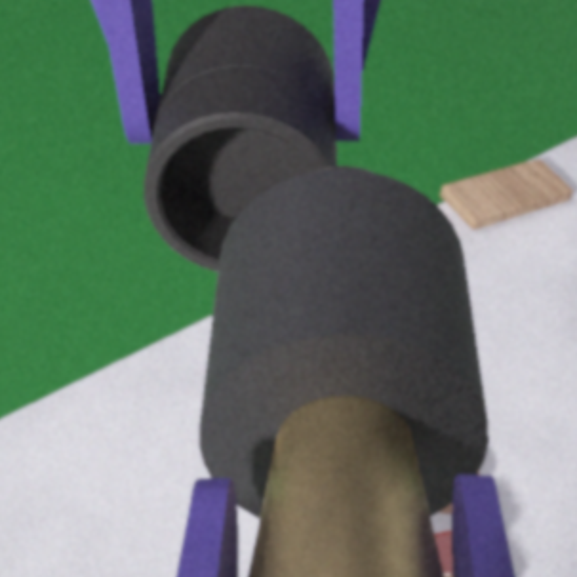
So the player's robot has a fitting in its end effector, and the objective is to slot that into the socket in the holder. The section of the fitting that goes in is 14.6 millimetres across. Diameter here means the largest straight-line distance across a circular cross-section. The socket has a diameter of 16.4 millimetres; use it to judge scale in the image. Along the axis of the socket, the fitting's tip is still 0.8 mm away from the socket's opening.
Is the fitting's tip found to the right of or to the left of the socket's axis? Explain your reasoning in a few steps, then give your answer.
Tip at (342, 223), socket at (241, 201)
Gap along the axis ≈ 0.8 mm
Pushed straight in, it lands at (342, 219)
Its miss has a component of 101.5 px to the right
Scale that way ≈ 9.78 px/mm
Offset = 101.5 / 9.78 = 10.4 mm
=> right
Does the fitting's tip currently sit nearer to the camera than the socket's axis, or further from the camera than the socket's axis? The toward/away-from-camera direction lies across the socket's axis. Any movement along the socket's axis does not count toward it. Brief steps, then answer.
Tip at (342, 223), socket at (241, 201)
Gap along the axis ≈ 0.8 mm
Pushed straight in, it lands at (342, 219)
Its miss has a component of 14.2 px further from the camera
Scale that way ≈ 8.14 px/mm
Offset = 14.2 / 8.14 = 1.7 mm
=> further
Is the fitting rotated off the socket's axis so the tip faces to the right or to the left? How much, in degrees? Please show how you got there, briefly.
Tip at (342, 223)
30 mm back along its center line: (344, 430)
If it were straight, that would be at (348, 431)
The difference has a component of 4.0 px to the left
At about 11.95 px/mm, that's 4.0 / 11.95 = 0.3 mm
Its rear end leans asin(0.3 / 30) = 1° that way, so its tip points to the right
=> right, 1°
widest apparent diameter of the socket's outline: 162 px
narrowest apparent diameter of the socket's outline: 134 px
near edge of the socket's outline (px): (240, 130)
